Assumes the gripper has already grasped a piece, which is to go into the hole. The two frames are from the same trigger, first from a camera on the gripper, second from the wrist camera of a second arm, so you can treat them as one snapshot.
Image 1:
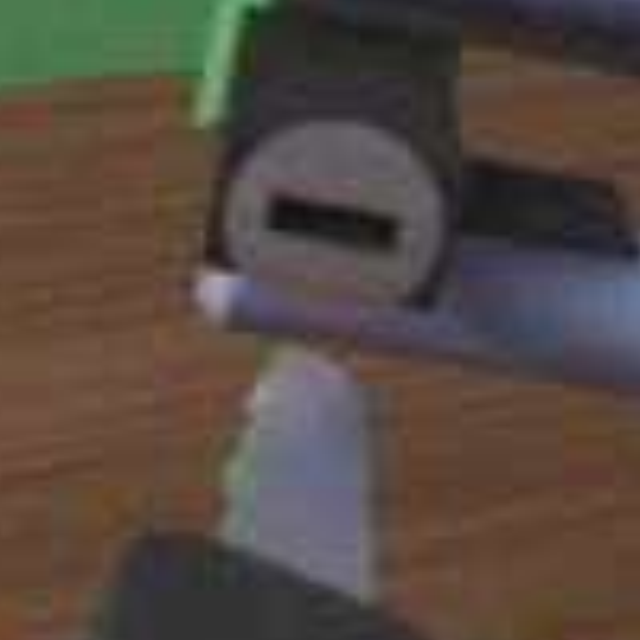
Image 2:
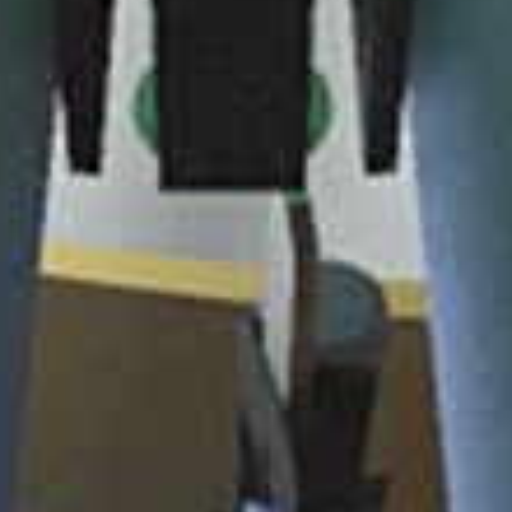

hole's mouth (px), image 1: (333, 223)
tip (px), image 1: (297, 361)
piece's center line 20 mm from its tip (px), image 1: (294, 523)
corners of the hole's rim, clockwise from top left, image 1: (272, 192), (403, 217), (393, 255), (264, 229)
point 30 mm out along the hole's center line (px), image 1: (336, 436)
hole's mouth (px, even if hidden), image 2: (232, 105)
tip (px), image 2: (293, 190)
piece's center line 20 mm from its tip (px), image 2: (287, 329)
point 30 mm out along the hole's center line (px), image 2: (232, 330)
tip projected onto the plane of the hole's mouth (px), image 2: (297, 91)
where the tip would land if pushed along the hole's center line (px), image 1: (299, 283)

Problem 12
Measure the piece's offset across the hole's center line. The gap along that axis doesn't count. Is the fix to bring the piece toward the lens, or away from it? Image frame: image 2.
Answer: Toward the lens, 1.4 mm.

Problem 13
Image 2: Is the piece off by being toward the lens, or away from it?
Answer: Away from the lens, 1.4 mm.

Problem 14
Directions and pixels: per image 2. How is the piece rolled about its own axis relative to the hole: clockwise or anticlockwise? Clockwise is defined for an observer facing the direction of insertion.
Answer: clockwise

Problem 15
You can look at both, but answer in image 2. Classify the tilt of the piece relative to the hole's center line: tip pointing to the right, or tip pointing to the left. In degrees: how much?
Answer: 0.0°

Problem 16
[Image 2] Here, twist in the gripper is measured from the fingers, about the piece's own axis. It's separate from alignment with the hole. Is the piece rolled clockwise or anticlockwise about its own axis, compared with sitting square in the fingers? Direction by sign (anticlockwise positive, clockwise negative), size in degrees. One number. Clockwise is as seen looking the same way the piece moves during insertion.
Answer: -25.2

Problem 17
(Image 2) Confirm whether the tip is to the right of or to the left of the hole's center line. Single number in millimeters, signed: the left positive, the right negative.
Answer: -4.5

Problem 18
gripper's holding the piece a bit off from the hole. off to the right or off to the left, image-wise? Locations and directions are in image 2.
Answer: to the right
